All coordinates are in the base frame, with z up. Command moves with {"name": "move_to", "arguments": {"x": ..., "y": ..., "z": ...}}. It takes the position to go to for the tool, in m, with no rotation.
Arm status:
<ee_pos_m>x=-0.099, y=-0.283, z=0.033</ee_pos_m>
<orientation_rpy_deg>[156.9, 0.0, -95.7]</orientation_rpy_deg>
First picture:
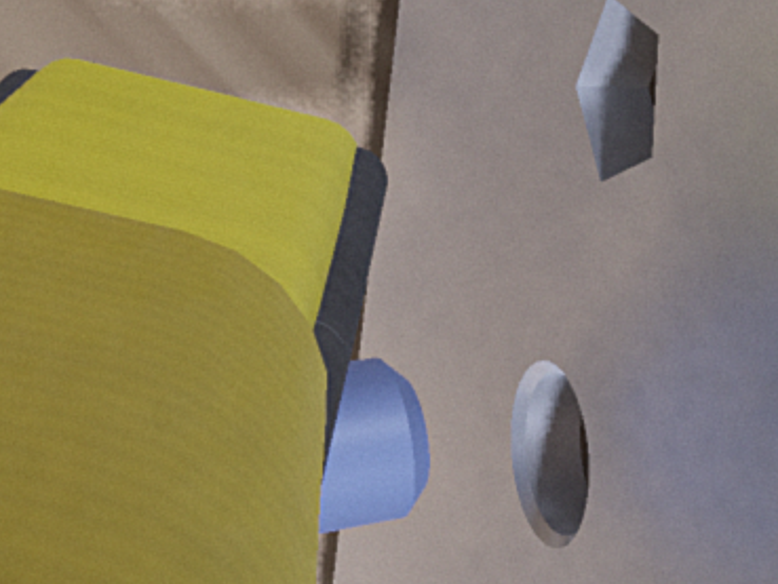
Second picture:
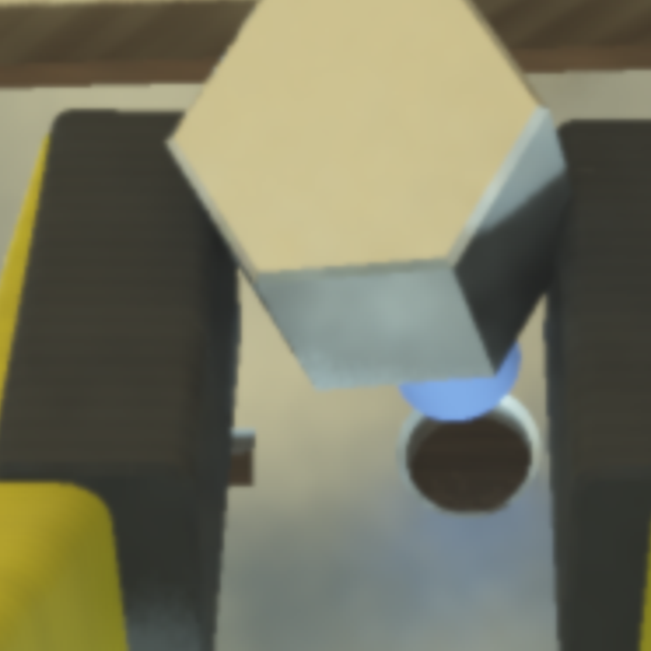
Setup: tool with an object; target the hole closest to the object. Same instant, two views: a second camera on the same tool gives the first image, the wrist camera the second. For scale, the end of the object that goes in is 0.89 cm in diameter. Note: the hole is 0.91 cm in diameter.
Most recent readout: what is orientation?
[156.9, 0.0, -95.7]

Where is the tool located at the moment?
x=-0.099, y=-0.283, z=0.033
